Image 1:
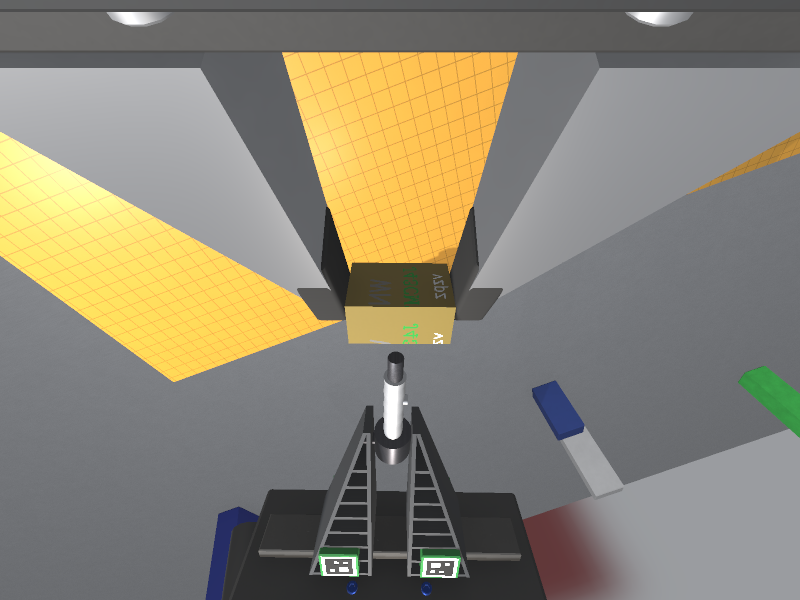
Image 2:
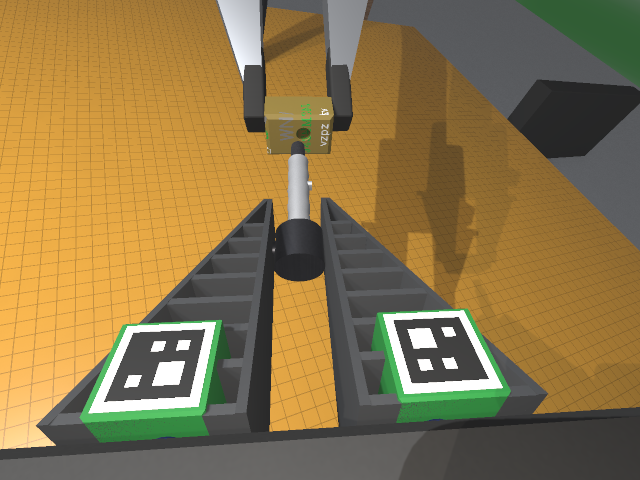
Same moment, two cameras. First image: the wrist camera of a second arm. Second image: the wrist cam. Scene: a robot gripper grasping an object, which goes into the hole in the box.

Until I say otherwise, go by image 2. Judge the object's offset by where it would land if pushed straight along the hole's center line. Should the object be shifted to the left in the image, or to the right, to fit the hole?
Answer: It should be shifted to the right.
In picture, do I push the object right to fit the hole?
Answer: Yes
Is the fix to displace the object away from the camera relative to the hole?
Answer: Yes
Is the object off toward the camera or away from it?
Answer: toward
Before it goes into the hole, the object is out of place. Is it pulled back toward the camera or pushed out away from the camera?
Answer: Pulled back
